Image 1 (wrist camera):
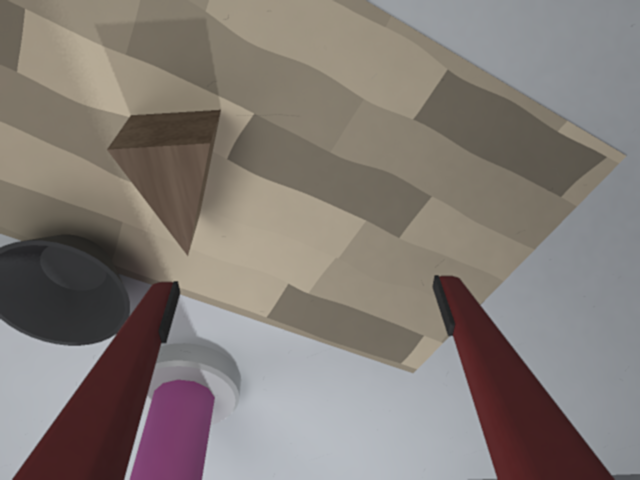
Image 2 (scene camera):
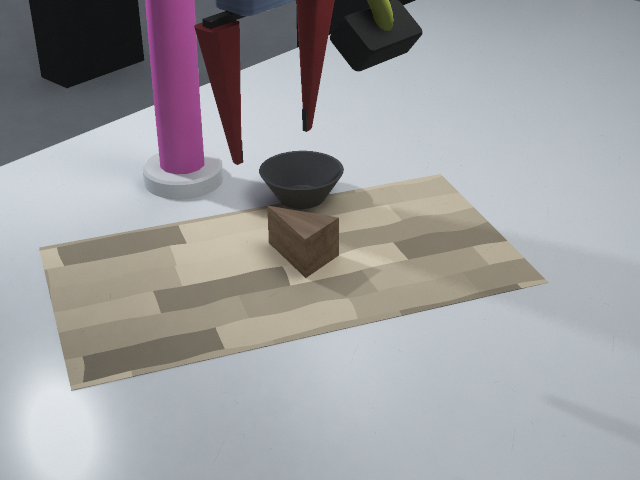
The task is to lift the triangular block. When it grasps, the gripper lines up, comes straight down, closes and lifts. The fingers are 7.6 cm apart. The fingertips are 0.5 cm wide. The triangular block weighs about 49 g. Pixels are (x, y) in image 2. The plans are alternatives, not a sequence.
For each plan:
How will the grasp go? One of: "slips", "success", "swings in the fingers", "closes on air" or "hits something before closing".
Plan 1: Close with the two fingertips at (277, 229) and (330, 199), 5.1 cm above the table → closes on air
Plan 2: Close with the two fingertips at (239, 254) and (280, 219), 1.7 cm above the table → success
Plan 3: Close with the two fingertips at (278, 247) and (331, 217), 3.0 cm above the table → success
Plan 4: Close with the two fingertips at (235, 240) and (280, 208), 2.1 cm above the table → closes on air
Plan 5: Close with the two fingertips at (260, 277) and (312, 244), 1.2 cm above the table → hits something before closing
